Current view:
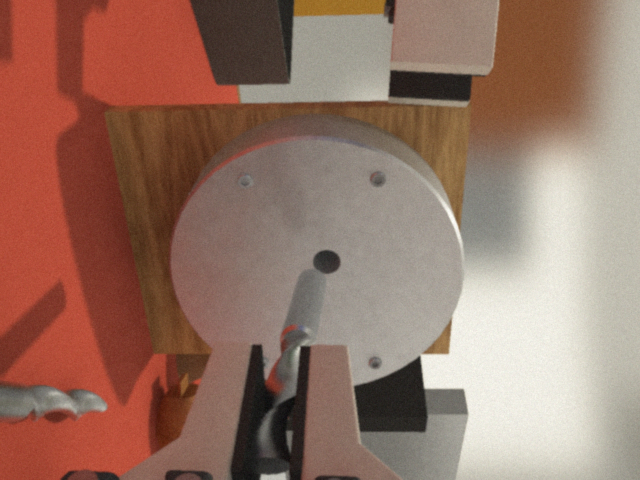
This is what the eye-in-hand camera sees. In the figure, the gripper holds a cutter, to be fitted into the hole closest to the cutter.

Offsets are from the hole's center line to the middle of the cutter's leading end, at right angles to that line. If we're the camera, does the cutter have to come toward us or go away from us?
away from us

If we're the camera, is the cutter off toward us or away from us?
toward us

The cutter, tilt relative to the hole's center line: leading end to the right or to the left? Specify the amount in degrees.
3° right

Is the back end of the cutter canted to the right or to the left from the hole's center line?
left

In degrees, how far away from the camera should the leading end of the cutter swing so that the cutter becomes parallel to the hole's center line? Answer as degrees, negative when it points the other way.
-7

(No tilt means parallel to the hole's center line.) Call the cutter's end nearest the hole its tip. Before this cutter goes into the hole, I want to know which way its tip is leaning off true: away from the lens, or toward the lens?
Away from the lens
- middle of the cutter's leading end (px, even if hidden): (312, 281)
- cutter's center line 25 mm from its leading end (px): (301, 326)
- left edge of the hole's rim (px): (312, 260)
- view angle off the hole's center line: 31°
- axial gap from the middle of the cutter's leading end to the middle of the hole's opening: 16.5 mm
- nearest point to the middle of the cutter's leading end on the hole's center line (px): (324, 292)
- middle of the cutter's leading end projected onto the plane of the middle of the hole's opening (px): (315, 251)
